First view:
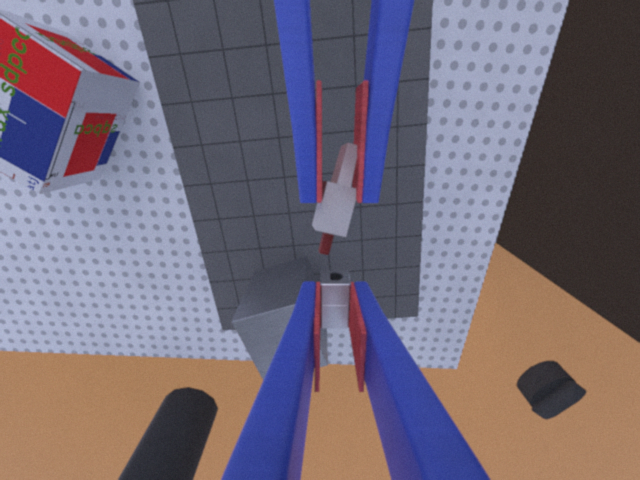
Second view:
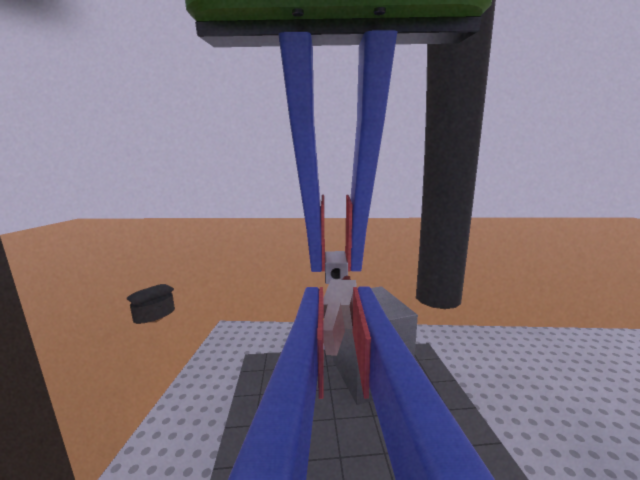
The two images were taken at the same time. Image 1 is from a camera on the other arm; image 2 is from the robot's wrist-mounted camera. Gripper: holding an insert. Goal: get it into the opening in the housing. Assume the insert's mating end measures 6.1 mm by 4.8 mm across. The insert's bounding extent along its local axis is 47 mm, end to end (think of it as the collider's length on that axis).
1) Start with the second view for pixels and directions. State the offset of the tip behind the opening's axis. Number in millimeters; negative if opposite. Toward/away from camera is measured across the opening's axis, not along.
-0.1
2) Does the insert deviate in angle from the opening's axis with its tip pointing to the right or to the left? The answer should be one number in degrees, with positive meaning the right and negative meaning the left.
+16
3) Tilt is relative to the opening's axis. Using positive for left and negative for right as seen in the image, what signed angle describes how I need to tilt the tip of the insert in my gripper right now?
16°
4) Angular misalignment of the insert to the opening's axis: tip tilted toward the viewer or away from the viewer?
toward
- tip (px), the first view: (322,252)
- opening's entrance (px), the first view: (335,276)
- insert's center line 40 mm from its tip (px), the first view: (345,162)
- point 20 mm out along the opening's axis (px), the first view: (335,236)
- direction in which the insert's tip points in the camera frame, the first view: [-0.24, 0.95, 0.18]
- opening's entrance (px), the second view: (336,273)
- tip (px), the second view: (347,279)
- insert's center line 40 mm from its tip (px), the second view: (332,331)
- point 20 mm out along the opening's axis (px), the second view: (338,287)
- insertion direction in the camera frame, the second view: [0.01, -0.25, 0.97]
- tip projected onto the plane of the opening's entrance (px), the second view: (346,271)
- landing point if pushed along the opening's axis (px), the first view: (322,277)
